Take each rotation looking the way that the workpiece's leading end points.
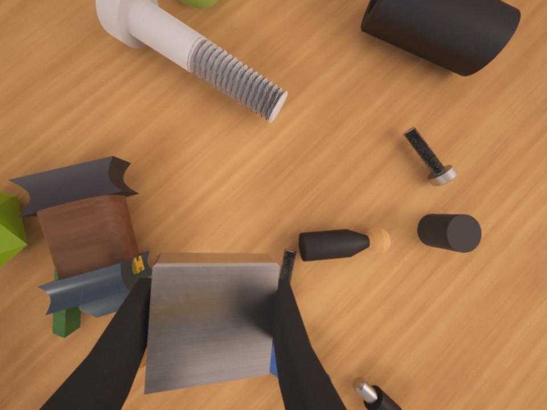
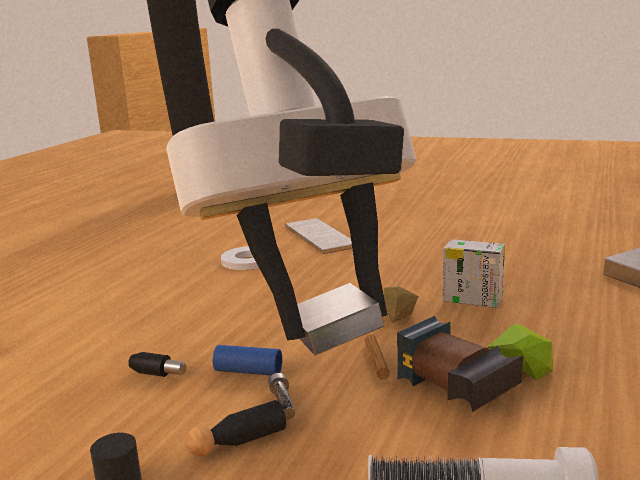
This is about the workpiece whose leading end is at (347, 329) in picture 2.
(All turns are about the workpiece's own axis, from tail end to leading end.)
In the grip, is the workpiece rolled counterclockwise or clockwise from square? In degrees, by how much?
Clockwise, 9°
